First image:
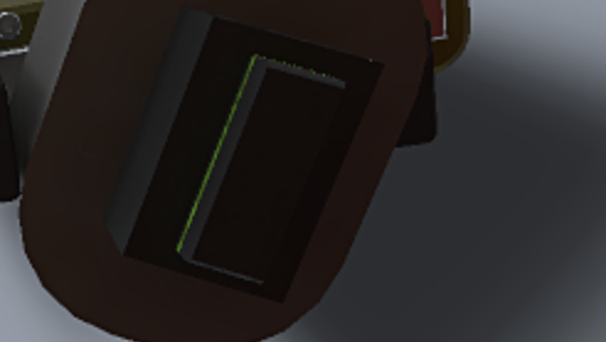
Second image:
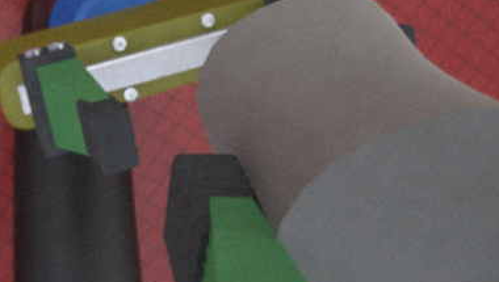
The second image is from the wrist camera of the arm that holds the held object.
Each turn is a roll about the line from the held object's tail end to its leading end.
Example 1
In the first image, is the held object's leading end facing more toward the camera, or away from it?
Toward

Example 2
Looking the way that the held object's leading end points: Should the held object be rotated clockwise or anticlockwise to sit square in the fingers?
Clockwise

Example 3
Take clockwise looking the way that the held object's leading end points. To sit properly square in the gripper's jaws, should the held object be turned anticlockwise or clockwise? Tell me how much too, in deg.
Clockwise, 26°
